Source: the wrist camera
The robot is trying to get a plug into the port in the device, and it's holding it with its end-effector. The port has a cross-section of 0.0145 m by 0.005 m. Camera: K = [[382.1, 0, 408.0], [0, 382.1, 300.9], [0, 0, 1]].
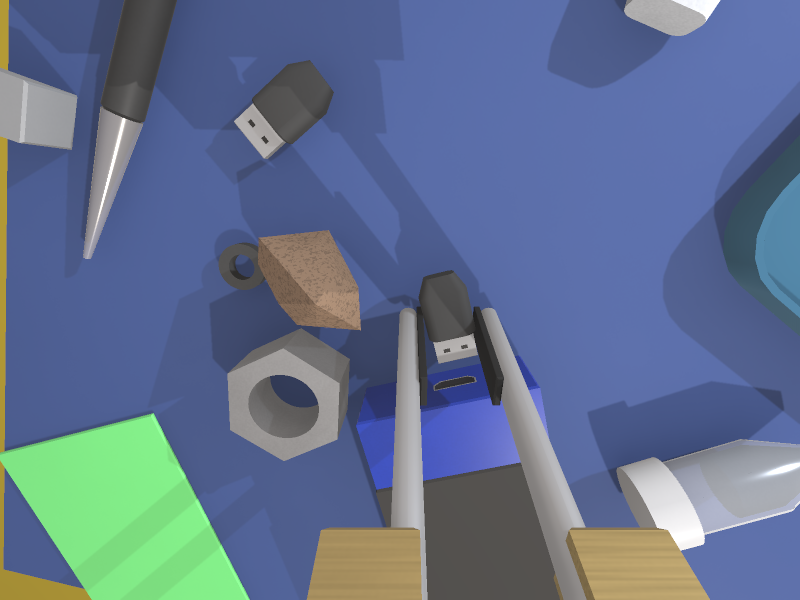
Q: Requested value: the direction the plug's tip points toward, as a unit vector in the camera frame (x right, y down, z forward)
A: [0.24, 0.94, 0.25]
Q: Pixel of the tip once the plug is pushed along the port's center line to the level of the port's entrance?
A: (462, 380)
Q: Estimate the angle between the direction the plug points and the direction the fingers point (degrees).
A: 102.0°
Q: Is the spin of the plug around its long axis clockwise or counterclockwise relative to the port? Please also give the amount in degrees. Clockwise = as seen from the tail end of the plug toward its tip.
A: 0.0°
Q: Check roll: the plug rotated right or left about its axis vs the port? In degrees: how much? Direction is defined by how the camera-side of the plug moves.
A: 0.0°
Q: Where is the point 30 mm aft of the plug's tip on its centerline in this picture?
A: (438, 276)
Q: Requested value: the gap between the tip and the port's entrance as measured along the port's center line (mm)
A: 9 mm
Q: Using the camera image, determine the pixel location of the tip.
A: (457, 357)
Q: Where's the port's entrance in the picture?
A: (454, 382)
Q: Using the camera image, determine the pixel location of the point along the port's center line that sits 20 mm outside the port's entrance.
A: (442, 331)
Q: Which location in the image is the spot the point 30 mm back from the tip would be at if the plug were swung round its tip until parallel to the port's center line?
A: (439, 276)
